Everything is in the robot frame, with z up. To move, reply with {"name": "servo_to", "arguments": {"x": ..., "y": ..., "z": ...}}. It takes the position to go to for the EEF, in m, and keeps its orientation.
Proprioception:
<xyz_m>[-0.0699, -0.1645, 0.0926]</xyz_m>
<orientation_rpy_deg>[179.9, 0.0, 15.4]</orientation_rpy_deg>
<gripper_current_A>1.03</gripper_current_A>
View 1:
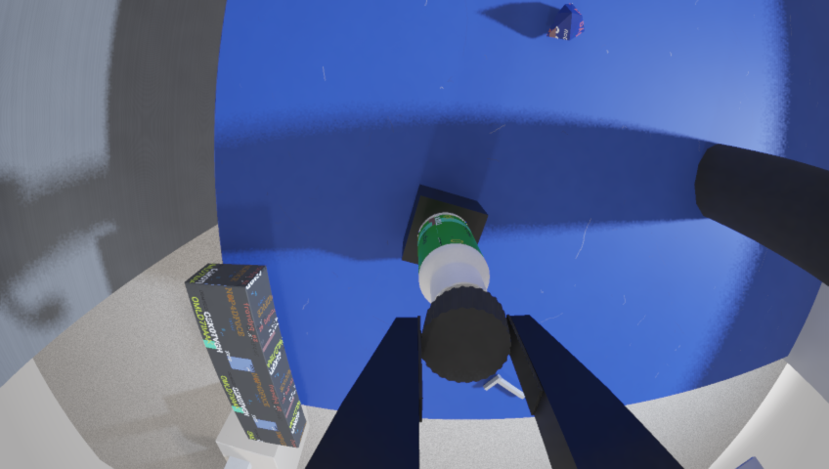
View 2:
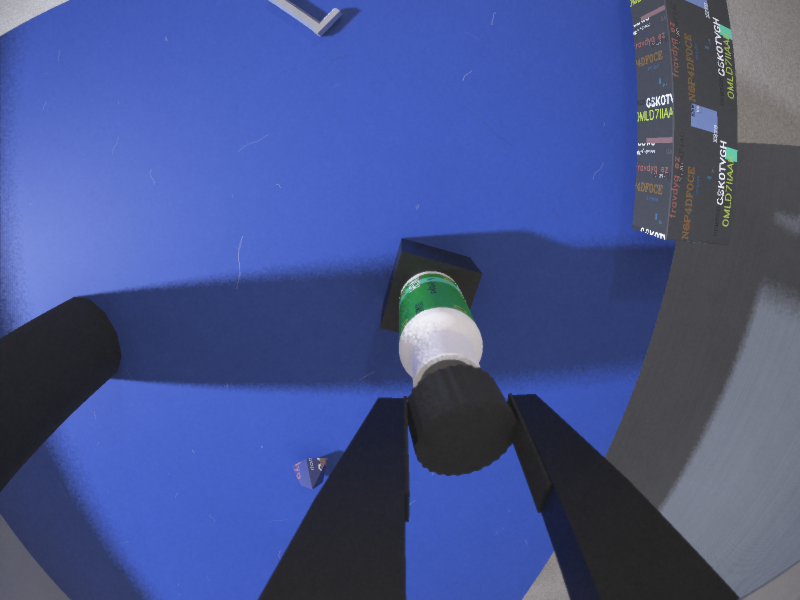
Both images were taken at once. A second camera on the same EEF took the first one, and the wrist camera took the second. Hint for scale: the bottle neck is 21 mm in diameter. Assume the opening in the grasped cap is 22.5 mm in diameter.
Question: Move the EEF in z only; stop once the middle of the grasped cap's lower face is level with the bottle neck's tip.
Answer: {"name": "servo_to", "arguments": {"x": -0.0699, "y": -0.1645, "z": 0.0834}}
